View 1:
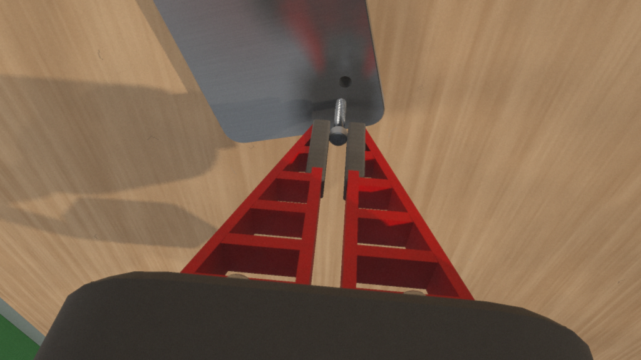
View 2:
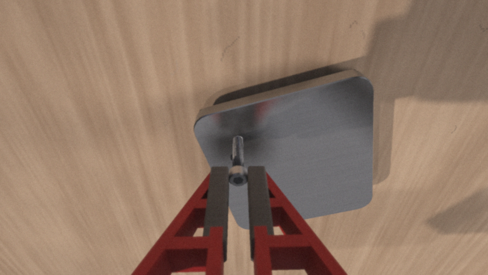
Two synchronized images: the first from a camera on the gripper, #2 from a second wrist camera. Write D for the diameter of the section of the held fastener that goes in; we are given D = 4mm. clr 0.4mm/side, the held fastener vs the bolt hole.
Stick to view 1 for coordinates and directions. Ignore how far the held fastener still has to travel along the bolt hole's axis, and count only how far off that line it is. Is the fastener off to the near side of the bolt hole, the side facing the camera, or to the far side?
far
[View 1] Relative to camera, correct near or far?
Near
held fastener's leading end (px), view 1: [341, 102]
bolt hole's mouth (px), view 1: [345, 82]
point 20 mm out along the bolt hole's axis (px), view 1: [342, 116]
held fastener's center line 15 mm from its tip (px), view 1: [339, 127]
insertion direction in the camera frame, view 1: [0.08, -0.73, 0.68]
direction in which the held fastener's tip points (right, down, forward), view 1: [0.08, -0.72, 0.69]
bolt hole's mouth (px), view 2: [236, 157]
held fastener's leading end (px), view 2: [237, 139]
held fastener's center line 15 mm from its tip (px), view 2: [238, 165]
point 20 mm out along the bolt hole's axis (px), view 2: [235, 194]
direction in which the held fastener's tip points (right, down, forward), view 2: [-0.03, -0.60, 0.80]
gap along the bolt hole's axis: 0.2 mm
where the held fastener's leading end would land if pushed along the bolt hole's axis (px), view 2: [237, 139]
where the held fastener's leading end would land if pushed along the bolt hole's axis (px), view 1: [341, 102]
